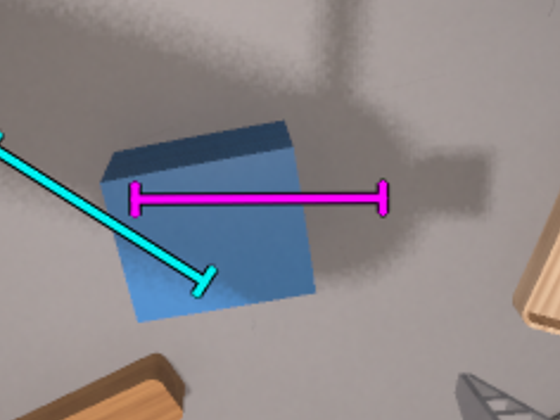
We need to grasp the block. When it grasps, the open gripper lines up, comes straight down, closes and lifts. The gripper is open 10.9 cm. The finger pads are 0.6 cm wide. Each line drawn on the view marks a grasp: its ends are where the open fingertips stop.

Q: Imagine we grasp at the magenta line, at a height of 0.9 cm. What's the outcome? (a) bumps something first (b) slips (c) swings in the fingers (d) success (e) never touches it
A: a
